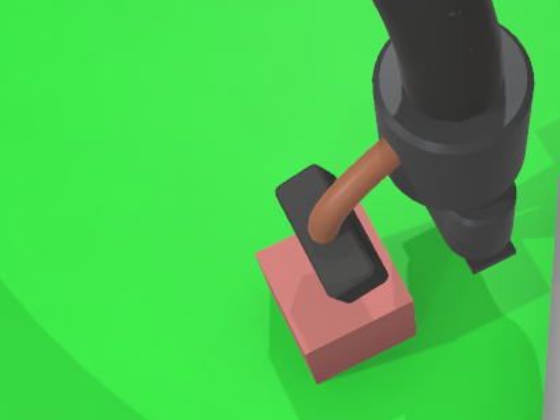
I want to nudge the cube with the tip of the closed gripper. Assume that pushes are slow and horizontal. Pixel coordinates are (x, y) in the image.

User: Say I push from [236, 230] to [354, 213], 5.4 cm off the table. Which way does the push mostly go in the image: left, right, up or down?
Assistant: right

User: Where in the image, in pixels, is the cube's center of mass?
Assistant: [338, 295]

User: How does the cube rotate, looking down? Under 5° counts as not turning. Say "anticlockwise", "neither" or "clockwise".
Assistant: clockwise
